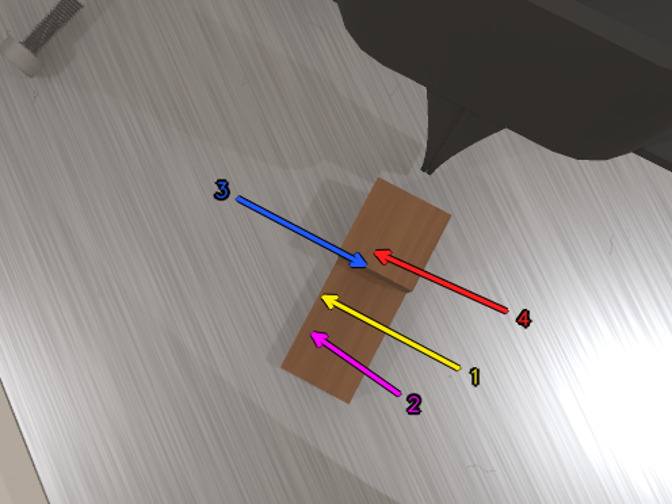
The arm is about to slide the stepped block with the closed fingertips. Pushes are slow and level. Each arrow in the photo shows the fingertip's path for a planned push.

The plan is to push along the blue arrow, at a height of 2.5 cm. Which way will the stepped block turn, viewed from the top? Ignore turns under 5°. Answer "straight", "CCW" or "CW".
straight
